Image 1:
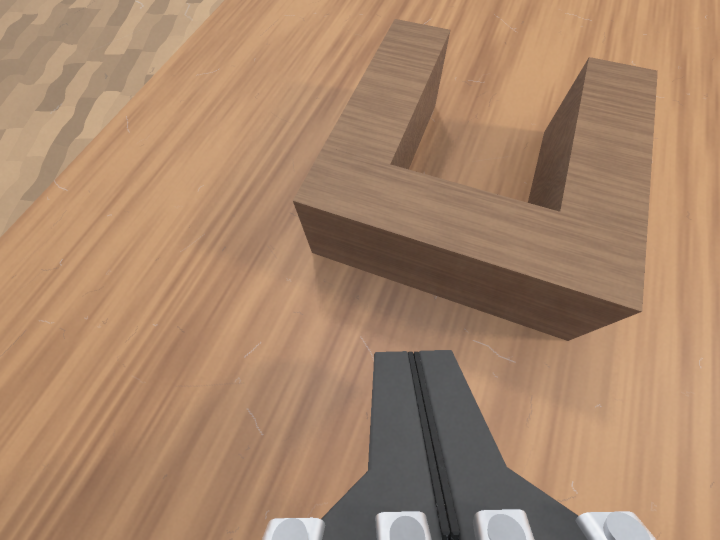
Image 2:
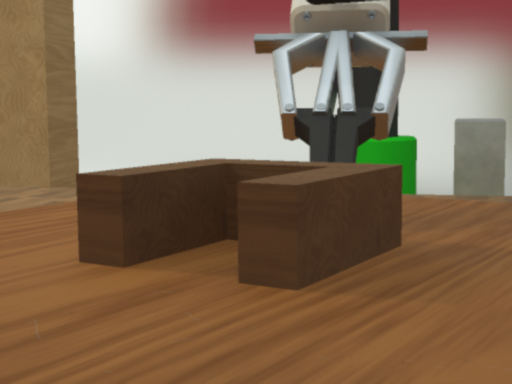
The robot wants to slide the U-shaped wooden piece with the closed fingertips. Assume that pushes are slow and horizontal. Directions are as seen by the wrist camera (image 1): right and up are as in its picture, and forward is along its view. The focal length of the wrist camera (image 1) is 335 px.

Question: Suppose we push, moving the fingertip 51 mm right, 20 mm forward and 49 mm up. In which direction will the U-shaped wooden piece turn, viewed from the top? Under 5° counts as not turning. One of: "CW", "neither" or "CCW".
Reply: CCW

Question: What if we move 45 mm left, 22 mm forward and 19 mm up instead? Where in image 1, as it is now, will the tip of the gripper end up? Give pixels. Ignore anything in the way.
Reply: [257, 288]
